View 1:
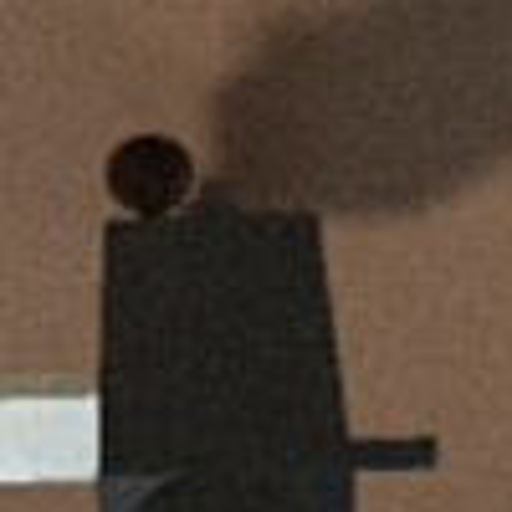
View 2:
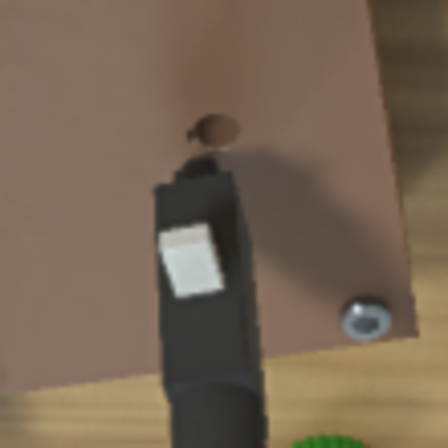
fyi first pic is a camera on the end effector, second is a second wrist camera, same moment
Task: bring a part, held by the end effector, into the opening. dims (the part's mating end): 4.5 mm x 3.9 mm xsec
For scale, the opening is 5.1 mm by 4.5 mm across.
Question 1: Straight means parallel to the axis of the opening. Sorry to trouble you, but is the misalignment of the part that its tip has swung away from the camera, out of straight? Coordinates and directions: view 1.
Yes
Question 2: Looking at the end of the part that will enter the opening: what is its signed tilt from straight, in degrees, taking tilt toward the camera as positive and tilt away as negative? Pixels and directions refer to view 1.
-2°
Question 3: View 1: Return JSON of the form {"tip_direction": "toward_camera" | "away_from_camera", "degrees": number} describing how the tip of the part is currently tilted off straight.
{"tip_direction": "away_from_camera", "degrees": 2}
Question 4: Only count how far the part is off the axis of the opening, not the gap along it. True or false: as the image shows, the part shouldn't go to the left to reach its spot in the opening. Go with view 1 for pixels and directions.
False
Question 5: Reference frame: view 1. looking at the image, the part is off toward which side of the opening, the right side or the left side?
the right side
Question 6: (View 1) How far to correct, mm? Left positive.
2.9 mm
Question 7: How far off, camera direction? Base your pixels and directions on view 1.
2.1 mm too far from the camera.
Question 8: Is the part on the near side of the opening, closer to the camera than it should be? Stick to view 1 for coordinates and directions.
No
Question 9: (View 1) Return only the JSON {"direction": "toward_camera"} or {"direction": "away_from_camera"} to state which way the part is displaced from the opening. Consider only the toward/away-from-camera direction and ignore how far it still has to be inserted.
{"direction": "away_from_camera"}
